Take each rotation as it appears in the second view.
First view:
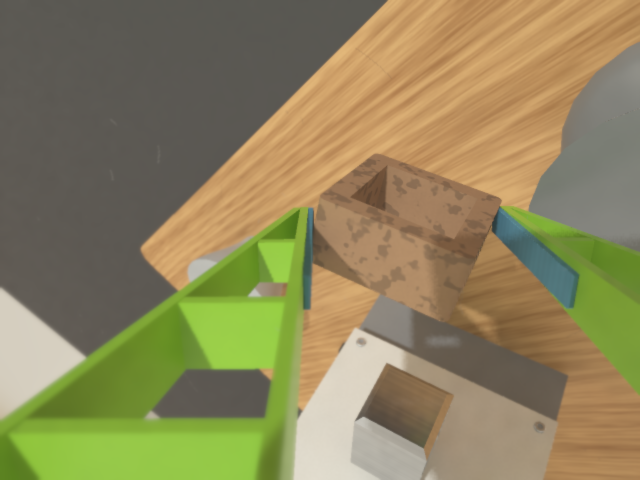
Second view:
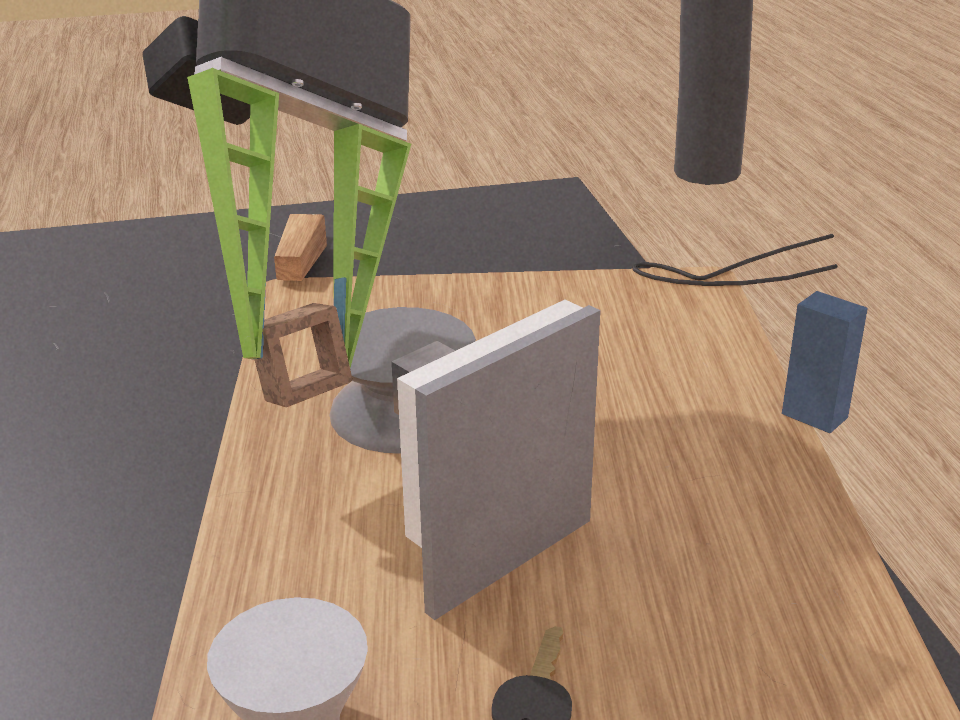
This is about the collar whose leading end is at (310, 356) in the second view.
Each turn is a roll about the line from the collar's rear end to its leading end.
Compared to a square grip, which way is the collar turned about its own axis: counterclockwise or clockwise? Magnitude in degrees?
Counterclockwise, 27.0 degrees
